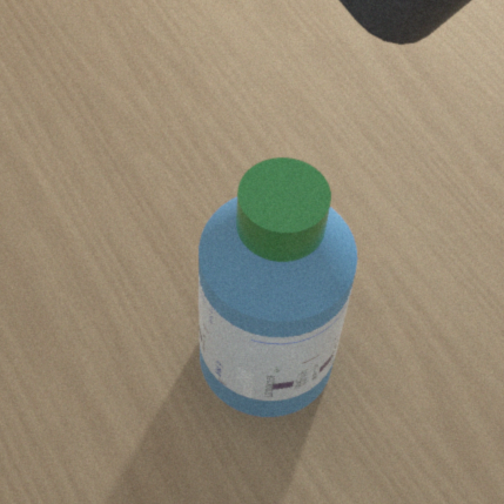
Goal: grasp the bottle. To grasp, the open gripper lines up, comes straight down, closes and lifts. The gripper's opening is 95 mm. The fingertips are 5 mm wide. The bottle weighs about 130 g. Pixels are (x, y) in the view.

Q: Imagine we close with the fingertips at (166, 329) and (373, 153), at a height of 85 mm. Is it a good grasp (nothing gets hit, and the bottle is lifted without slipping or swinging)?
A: Yes
